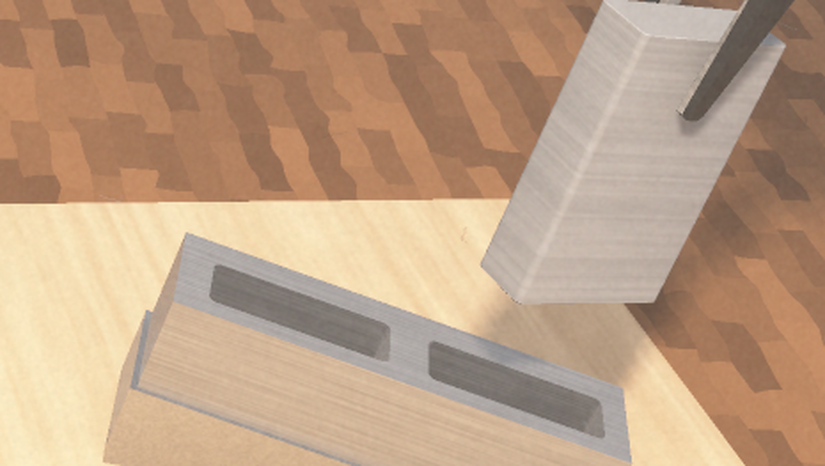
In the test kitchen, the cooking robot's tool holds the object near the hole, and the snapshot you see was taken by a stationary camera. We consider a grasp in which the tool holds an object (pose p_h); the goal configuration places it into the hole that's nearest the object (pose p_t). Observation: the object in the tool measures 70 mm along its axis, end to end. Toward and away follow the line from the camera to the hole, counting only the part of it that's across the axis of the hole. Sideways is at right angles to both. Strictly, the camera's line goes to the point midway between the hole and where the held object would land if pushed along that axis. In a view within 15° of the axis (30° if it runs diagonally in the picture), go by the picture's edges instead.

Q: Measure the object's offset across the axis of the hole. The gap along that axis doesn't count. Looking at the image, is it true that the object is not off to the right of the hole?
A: Yes
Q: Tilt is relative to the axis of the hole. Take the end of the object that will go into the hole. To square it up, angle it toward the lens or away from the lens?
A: Away from the lens
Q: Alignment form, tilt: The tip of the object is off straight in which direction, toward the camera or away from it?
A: The tip is off straight by 2.7° toward the camera.
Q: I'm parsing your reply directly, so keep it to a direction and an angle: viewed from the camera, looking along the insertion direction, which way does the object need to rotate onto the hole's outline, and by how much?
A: clockwise 34.1°
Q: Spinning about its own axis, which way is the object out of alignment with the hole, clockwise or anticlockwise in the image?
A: It's out anticlockwise.
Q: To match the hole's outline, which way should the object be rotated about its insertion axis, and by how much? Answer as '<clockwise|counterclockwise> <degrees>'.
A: clockwise 34.1
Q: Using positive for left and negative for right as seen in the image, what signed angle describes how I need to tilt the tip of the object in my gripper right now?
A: 1.9°
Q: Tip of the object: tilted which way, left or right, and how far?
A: 1.9° to the right
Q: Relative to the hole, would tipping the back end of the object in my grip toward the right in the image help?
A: Yes
